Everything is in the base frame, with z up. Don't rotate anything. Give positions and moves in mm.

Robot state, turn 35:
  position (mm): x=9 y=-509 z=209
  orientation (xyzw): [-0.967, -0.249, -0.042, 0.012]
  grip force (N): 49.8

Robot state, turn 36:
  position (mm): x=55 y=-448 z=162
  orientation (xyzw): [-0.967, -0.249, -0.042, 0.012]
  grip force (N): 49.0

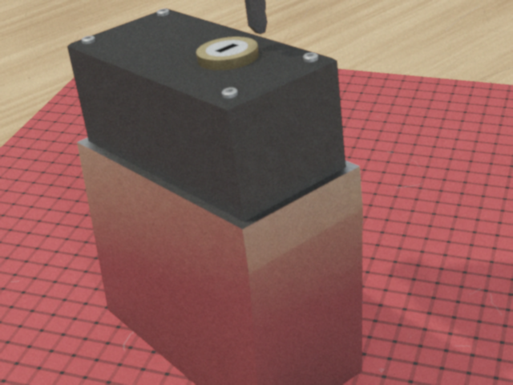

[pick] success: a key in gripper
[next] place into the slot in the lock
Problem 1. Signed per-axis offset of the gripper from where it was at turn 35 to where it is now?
x=46 y=61 z=-47
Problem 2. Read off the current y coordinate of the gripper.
-448 mm
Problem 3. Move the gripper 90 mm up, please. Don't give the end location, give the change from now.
x=0 y=0 z=90
